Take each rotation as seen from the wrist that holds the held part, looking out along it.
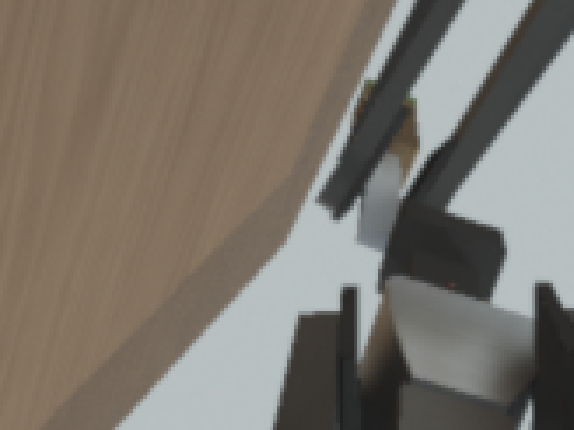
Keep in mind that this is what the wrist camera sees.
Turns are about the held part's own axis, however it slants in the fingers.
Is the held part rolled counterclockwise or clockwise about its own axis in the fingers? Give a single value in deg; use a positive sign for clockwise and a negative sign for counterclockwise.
18

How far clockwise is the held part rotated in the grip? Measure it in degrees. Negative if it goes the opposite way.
18
